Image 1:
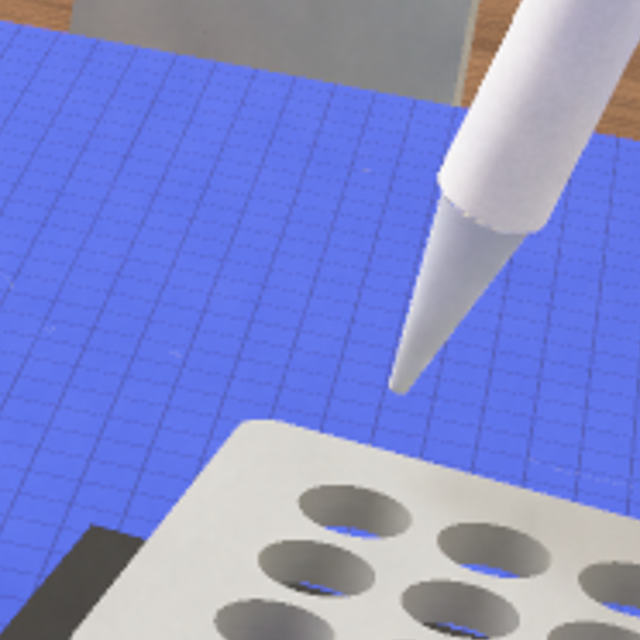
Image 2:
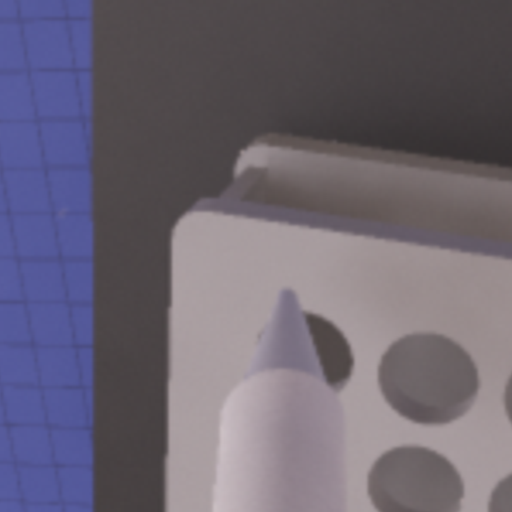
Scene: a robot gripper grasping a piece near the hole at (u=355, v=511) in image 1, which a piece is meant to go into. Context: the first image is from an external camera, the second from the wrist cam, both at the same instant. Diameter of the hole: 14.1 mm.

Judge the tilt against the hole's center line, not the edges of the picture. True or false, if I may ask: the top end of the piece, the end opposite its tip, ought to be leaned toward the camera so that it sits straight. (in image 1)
False
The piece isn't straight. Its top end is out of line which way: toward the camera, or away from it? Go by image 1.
toward
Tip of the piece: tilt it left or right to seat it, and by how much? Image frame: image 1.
Right by 13.8°
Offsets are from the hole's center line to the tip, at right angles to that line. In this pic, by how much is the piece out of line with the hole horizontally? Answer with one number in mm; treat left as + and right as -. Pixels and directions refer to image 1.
-2 mm
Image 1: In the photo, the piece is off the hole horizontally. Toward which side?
The right side
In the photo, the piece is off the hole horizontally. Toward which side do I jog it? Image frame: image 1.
The left side
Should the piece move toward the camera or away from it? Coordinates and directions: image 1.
toward
